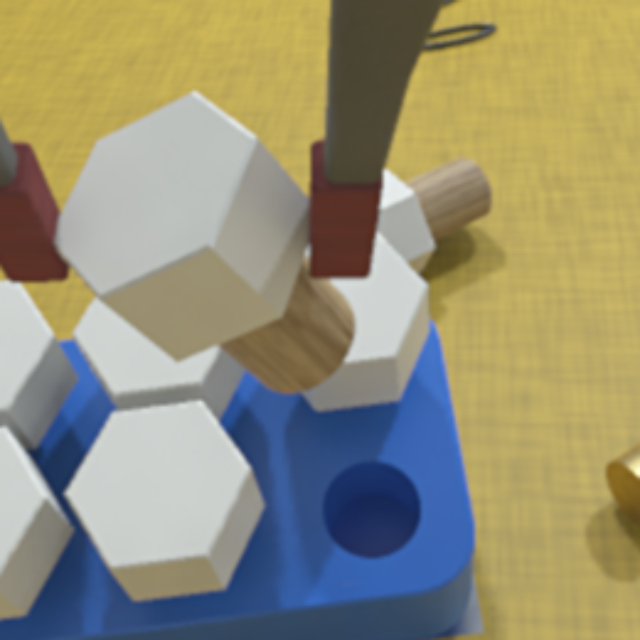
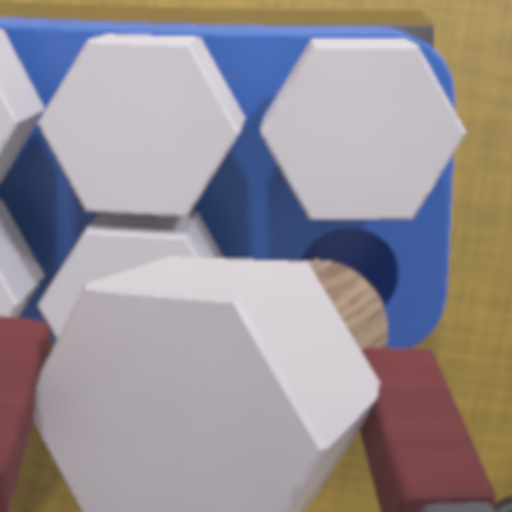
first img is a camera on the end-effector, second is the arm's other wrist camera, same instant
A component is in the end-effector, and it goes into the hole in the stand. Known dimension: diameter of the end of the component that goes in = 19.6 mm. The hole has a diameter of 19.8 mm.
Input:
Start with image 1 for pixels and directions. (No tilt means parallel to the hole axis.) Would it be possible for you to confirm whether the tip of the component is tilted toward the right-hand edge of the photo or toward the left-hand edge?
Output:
It is tilted toward the right-hand edge.
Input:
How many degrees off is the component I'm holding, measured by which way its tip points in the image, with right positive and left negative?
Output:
21°
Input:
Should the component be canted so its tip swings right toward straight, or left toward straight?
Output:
Left
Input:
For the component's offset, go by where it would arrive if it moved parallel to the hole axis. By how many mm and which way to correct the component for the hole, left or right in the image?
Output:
6.0 mm right
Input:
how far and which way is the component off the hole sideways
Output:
6.0 mm left
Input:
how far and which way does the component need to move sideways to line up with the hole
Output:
6.0 mm right
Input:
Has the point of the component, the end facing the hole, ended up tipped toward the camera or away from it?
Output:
Toward the camera
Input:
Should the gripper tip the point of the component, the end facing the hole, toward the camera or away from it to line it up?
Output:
Away from it
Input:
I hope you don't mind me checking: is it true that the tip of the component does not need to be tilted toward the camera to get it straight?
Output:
Yes
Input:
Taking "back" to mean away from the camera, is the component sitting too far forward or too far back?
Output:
too far back
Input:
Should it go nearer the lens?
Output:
Yes
